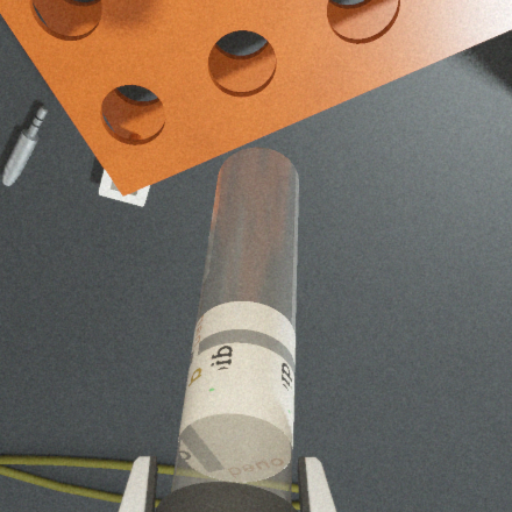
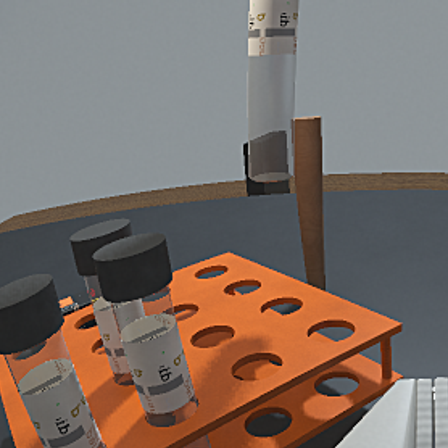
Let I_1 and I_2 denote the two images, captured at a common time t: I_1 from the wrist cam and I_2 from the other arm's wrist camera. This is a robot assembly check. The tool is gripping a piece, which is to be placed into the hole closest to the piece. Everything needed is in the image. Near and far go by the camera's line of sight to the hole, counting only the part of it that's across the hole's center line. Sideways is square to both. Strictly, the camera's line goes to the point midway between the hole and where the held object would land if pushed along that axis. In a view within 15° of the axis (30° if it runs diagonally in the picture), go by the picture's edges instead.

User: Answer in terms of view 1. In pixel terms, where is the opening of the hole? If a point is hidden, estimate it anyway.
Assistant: (242,64)
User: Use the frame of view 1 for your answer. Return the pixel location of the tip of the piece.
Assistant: (258,180)
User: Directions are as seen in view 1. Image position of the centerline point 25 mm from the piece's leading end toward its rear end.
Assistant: (253,241)
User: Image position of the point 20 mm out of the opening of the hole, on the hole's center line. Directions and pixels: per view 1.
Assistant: (242,93)
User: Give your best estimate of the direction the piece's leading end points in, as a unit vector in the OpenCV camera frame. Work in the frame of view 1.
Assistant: [0.09, -0.72, 0.68]
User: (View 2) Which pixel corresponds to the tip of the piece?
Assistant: (271,177)
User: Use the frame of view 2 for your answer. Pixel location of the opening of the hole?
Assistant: (281,306)
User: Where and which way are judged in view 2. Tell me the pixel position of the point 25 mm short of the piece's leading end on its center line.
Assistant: (271,124)
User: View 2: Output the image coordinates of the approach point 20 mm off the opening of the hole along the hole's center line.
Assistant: (276,268)
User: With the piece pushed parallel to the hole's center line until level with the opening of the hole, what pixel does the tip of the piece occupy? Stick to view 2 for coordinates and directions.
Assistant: (284,302)
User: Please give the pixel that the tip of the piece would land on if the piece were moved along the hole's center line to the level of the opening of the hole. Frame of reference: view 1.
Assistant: (252,71)
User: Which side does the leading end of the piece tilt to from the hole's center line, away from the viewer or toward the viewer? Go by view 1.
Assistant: Toward
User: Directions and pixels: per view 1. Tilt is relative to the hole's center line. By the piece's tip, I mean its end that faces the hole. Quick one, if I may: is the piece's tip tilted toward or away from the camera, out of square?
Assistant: Toward
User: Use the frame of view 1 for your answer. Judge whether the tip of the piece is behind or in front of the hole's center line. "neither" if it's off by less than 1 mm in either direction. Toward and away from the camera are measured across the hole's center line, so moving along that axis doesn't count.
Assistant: Behind
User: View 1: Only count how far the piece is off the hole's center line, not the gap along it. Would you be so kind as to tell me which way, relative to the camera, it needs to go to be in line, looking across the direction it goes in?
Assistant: Toward the camera
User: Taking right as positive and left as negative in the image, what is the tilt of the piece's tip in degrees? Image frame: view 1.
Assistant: 4°
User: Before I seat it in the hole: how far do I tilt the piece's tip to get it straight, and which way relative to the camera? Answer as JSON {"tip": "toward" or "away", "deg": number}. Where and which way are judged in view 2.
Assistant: {"tip": "toward", "deg": 4}
